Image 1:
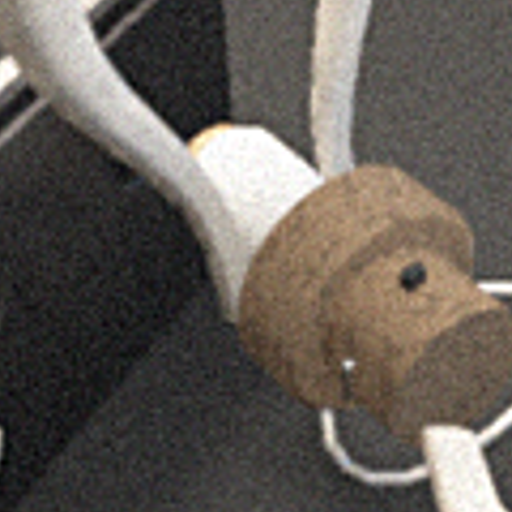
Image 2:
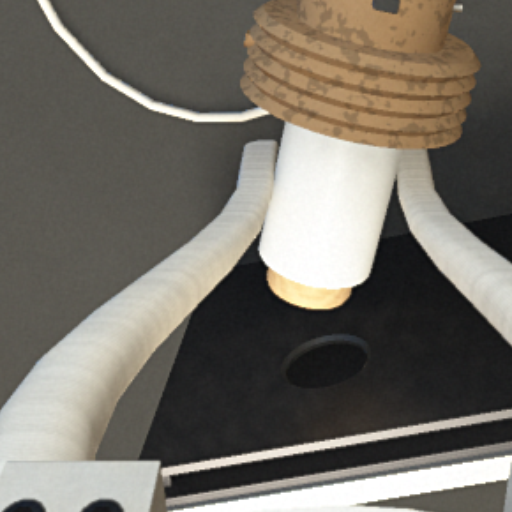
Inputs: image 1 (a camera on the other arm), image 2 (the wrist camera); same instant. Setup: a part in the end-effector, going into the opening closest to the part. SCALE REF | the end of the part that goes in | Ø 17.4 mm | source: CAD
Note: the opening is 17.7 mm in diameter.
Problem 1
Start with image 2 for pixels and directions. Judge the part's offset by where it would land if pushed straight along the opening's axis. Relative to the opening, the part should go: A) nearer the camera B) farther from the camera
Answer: B
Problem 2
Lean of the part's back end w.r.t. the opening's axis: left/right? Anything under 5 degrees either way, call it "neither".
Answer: right
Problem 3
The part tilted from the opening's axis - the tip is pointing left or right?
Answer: left
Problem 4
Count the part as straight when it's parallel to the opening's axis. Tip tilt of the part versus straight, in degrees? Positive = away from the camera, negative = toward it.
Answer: +7°
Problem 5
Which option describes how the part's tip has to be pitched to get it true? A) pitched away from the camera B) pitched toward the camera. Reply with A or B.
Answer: B
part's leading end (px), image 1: (212, 165)
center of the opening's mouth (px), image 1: (137, 144)
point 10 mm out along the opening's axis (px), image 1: (178, 158)
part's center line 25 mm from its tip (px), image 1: (285, 229)
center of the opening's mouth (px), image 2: (325, 360)
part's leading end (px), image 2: (308, 285)
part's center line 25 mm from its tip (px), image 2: (334, 175)
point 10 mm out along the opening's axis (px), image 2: (315, 319)
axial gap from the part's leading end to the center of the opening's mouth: 18.8 mm
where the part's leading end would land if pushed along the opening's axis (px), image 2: (327, 364)
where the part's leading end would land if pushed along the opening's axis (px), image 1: (134, 138)
